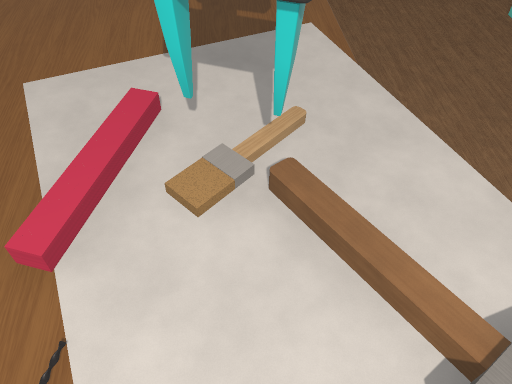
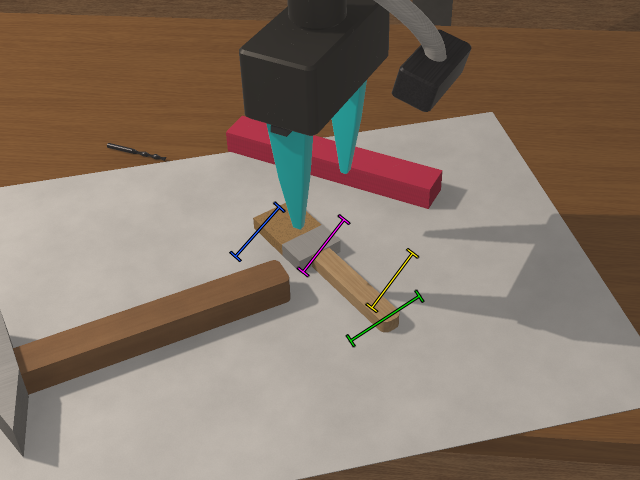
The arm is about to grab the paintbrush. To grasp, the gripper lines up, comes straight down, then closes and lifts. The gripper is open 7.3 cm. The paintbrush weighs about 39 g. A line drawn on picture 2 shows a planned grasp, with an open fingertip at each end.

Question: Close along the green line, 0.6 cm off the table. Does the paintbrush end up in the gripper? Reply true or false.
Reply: true

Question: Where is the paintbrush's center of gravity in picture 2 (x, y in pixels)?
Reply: [319, 255]
